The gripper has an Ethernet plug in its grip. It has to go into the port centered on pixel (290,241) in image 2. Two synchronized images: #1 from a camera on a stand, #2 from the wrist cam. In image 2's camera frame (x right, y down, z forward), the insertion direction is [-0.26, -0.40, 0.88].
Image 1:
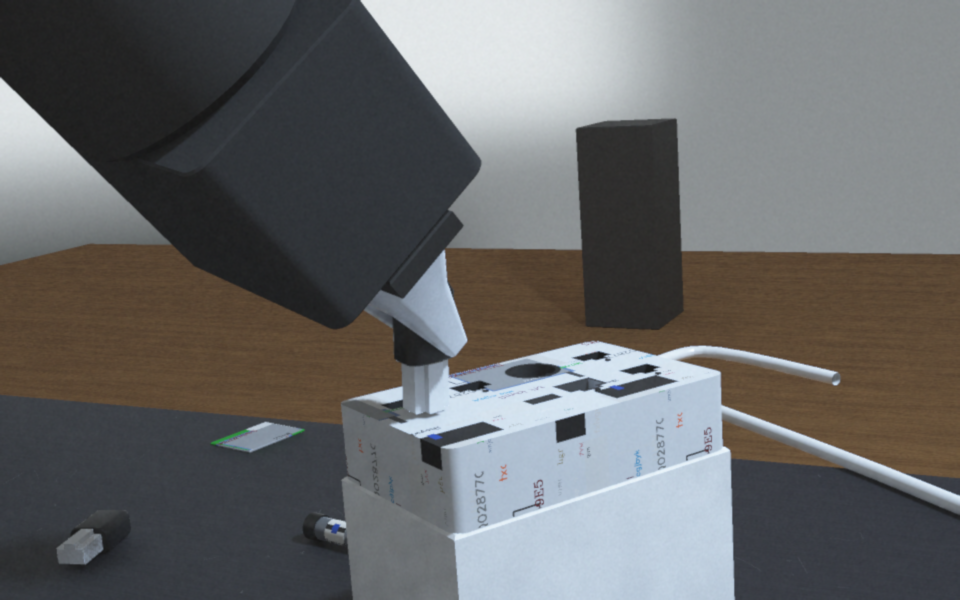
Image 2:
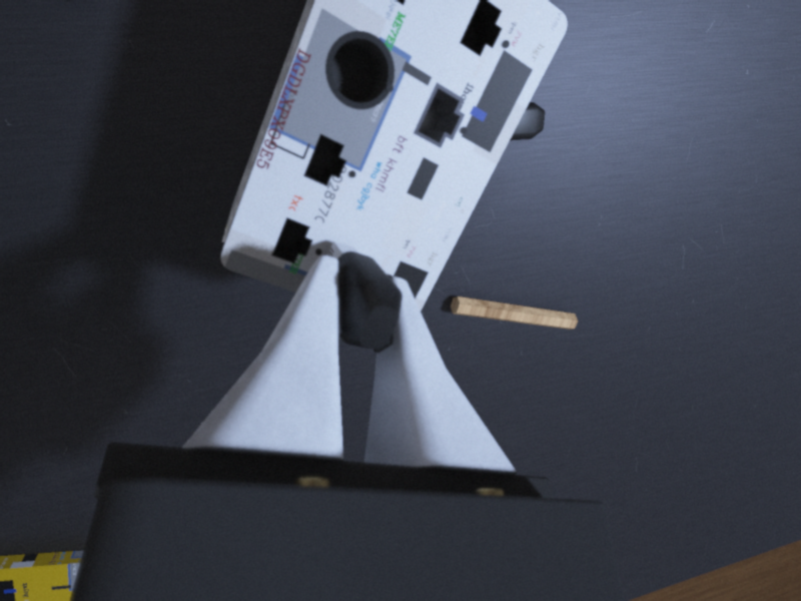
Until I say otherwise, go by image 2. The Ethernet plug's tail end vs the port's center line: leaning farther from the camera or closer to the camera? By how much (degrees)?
3.3° farther
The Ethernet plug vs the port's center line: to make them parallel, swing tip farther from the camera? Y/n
yes
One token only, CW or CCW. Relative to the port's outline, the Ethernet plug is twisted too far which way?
CCW
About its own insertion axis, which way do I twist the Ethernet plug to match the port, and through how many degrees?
Clockwise, through 2.4 degrees.
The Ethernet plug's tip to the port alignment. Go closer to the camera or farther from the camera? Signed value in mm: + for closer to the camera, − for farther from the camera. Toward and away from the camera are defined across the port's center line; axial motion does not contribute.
+9.4
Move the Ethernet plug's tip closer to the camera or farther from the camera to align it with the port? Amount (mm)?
9.4 mm closer
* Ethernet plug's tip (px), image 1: [426, 407]
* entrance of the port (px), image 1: [403, 402]
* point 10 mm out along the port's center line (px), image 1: [400, 370]
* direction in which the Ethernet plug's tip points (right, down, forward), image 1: [0.02, 0.96, 0.28]
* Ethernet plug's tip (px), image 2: [336, 262]
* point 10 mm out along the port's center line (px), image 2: [292, 251]
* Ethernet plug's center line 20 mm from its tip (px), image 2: [354, 289]
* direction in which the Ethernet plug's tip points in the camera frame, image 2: [-0.34, -0.42, 0.84]
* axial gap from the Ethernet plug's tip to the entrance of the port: 1.8 mm
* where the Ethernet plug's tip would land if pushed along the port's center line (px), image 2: [335, 260]
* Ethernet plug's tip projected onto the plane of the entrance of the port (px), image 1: [426, 413]
